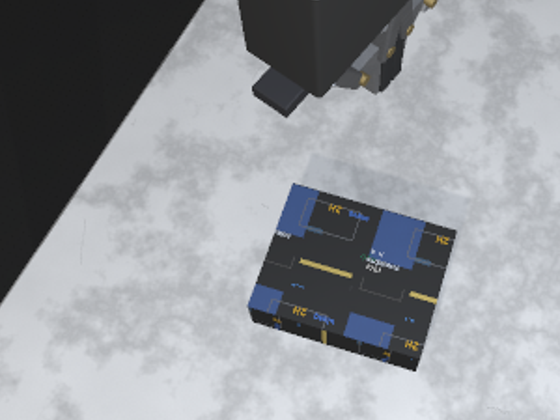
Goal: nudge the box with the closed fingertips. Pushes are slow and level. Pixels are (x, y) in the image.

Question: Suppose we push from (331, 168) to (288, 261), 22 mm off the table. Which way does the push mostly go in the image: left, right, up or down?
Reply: down

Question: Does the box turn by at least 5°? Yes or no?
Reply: Yes
